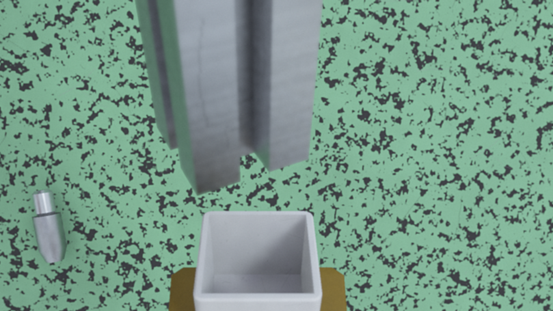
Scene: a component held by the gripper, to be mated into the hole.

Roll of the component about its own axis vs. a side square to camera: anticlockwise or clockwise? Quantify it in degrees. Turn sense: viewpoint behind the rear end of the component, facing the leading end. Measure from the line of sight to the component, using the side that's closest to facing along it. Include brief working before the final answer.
Across its leading end, its midline runs from [175, 158] to [280, 127]
Square to the camera, that would run from [172, 145] to [286, 140]
So it's rolled about 22° anticlockwise
So: anticlockwise, 22°
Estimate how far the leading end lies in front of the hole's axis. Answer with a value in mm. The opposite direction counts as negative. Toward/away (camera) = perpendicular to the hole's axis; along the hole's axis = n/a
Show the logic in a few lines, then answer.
Leading end at [229, 142], hole at [257, 251]
Gap along the axis ≈ 23.4 mm
Pushed straight in, it lands at [234, 235]
Its miss has a component of 16.6 px away from the viewer
Scale that way ≈ 3.64 px/mm
Offset = 16.6 / 3.64 = 4.6 mm
So: -4.6
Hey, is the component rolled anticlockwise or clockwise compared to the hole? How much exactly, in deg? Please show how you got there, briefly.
Across its leading end, its midline runs from [175, 158] to [280, 127]
Matched to the hole, that would run from [172, 142] to [287, 142]
So it's rolled about 26° anticlockwise
So: anticlockwise, 26°
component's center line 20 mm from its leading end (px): [224, 34]
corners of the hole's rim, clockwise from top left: [209, 214], [306, 214], [314, 293], [201, 293]
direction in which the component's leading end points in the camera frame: [0.00, 0.72, 0.70]
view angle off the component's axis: 52°
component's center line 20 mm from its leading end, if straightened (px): [224, 32]
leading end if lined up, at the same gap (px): [257, 157]
